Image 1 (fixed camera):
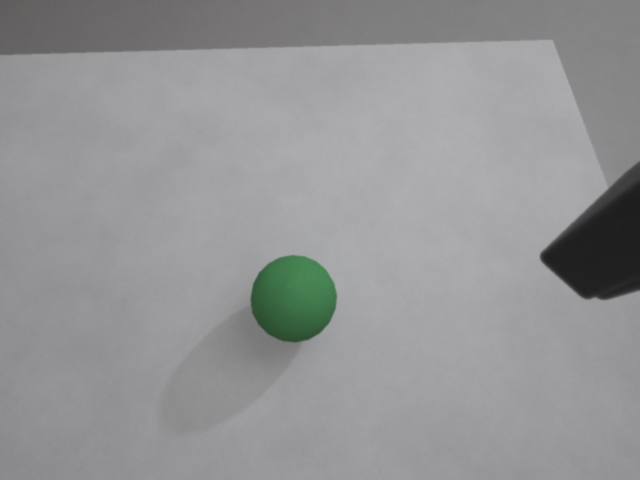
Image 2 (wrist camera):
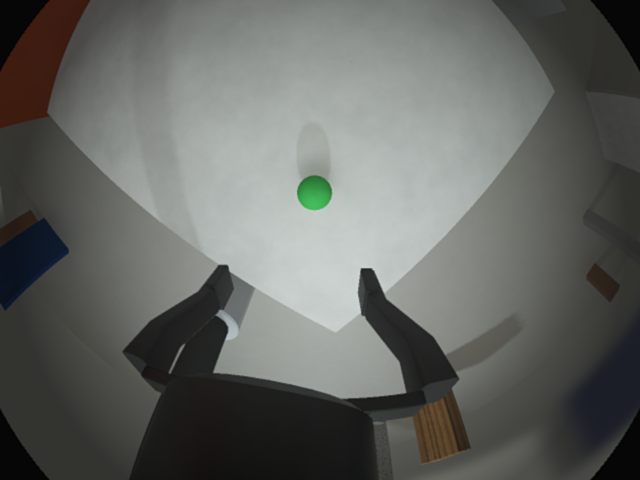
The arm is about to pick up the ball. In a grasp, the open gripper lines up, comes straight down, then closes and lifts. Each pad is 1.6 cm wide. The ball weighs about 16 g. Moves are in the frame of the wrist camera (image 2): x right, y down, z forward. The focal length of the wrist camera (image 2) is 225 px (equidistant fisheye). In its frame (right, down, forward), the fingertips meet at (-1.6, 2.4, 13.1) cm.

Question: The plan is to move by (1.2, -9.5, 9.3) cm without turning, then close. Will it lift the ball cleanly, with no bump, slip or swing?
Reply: No

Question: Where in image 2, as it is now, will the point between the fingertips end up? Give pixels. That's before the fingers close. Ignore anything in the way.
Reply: (315, 170)

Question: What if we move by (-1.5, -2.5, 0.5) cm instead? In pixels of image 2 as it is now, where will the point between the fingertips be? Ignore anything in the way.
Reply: (268, 238)

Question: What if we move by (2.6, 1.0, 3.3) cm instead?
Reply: (333, 285)
